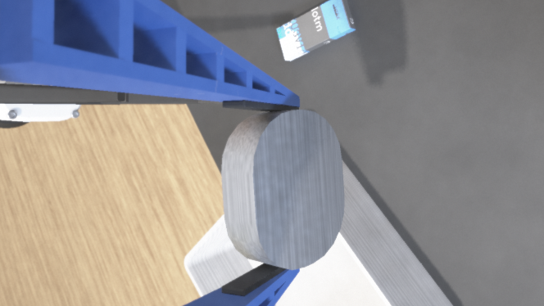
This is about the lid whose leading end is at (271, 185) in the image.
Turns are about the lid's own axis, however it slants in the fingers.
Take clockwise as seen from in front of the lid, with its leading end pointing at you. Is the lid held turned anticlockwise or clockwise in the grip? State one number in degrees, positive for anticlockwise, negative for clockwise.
-4
